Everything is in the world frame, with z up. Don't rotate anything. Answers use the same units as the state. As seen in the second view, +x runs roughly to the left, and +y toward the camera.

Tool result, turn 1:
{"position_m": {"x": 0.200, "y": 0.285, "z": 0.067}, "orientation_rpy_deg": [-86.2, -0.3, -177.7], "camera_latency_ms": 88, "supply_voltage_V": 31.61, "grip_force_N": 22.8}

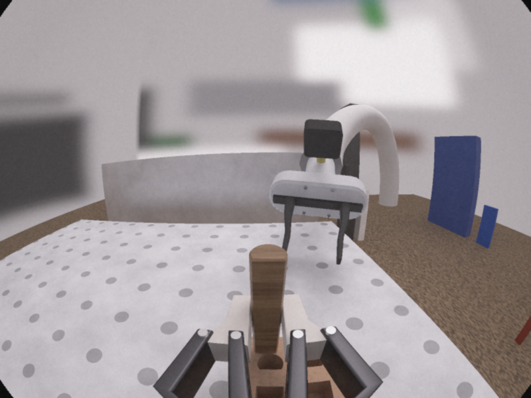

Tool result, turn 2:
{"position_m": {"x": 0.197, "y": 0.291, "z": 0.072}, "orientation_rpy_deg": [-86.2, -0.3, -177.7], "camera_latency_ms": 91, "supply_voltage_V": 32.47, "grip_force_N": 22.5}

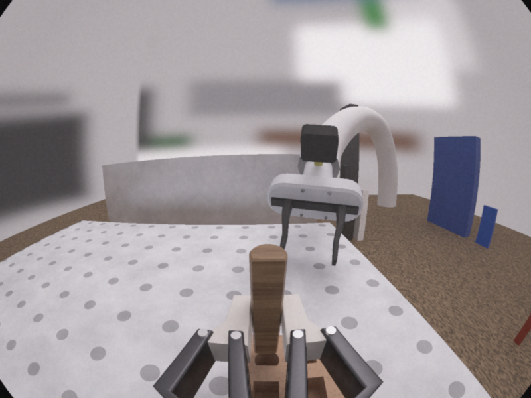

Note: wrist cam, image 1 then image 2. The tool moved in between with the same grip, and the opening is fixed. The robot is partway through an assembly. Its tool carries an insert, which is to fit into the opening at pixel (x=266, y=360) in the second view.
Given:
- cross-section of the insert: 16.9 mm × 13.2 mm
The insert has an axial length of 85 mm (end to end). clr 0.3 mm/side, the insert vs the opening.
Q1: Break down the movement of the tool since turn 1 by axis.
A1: {"x": -0.003, "y": 0.006, "z": 0.005}
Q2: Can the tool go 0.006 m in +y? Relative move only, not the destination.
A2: {"x": 0.000, "y": 0.006, "z": 0.000}
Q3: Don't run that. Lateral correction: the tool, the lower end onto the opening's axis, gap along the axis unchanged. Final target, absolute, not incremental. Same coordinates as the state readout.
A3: {"x": 0.196, "y": 0.296, "z": 0.072}
